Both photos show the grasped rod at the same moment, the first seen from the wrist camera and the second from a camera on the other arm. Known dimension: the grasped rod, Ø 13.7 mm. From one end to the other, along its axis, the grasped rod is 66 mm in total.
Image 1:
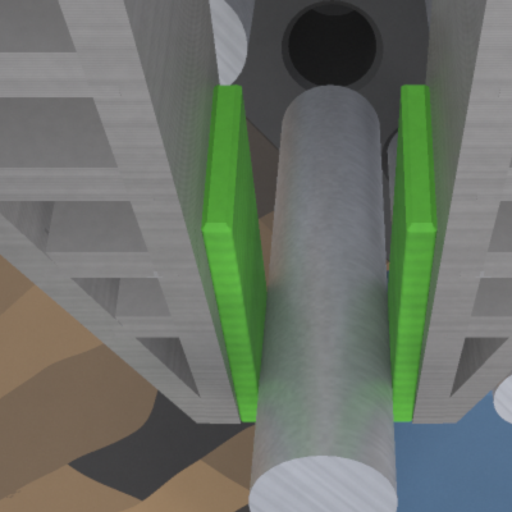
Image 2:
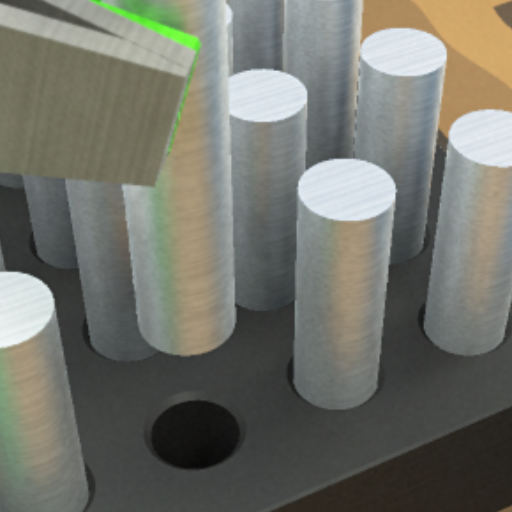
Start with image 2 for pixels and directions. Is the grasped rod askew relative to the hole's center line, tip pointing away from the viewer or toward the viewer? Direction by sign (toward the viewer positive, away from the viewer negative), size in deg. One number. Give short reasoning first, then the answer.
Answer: If it were straight, the grasped rod would be seen about 45° from end-on
It's seen about 45° from end-on
Its tail end leans 45 - 45 = 0°
Answer: 0
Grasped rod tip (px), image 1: (330, 130)
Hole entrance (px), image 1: (332, 50)
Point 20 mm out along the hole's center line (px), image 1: (331, 115)
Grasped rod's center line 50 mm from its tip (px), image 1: (325, 383)
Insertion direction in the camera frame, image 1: [0.00, -0.71, 0.71]
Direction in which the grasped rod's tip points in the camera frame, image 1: [0.00, -0.71, 0.71]
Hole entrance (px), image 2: (195, 429)
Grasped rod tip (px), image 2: (187, 320)
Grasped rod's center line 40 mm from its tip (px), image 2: (169, 77)
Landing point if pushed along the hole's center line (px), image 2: (194, 429)
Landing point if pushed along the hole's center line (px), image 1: (332, 50)
